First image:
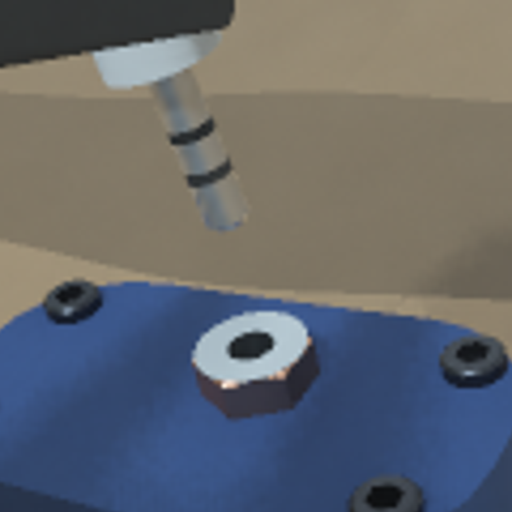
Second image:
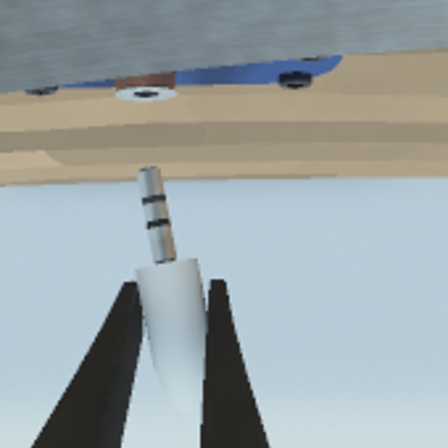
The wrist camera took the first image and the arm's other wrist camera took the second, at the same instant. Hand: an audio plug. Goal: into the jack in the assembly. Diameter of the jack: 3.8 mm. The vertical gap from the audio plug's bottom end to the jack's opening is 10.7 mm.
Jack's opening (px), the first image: (250, 346)
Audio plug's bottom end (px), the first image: (229, 223)
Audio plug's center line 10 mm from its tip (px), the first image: (182, 106)
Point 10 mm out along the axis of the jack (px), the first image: (223, 240)
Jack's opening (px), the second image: (145, 94)
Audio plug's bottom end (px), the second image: (147, 168)
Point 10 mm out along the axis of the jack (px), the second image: (147, 162)
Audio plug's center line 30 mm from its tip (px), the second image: (187, 373)
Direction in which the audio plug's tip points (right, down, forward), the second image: [-0.19, -0.98, 0.00]
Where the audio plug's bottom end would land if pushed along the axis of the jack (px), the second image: (146, 96)
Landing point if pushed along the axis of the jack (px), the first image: (258, 335)
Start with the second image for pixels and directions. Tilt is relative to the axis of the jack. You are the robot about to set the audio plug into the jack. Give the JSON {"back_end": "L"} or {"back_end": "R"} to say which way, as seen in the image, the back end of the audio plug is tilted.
{"back_end": "R"}
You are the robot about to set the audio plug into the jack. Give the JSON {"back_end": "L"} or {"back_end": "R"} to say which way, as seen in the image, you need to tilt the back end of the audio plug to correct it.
{"back_end": "L"}
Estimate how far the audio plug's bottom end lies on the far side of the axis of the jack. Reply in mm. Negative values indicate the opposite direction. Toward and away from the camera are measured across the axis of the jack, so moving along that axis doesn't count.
1.4
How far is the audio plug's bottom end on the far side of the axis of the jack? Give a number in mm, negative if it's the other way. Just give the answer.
1.4
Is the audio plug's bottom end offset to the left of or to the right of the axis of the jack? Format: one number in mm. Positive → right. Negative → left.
0.1
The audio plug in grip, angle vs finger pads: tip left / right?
Left
